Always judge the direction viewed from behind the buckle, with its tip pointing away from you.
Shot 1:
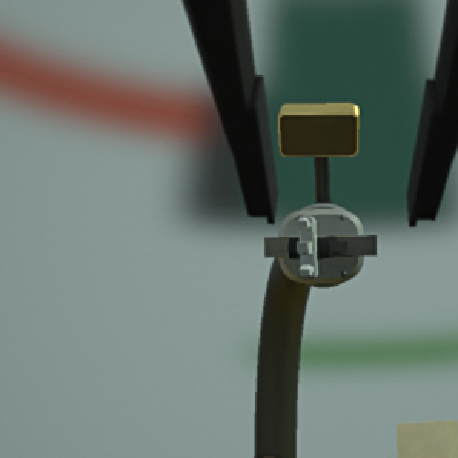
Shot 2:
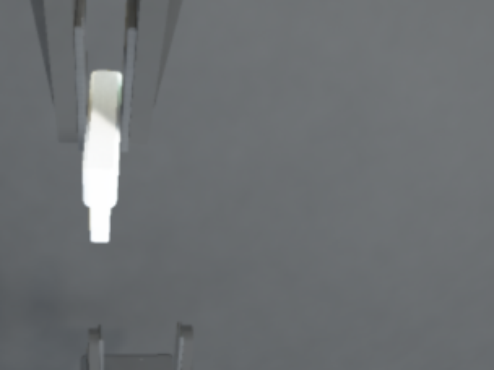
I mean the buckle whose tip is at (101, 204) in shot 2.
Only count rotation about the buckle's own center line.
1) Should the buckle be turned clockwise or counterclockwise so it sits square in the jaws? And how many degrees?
counterclockwise, 2.1°
